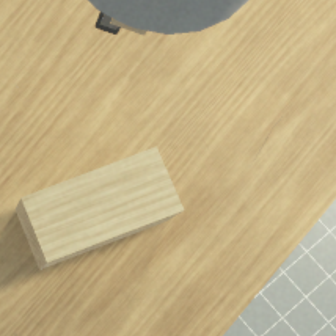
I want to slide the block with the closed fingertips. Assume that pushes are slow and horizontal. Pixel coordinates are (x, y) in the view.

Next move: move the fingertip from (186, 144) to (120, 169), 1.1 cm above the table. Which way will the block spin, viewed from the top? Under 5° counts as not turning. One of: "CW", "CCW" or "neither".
CCW

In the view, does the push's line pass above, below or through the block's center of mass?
Above it

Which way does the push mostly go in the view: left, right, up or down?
left
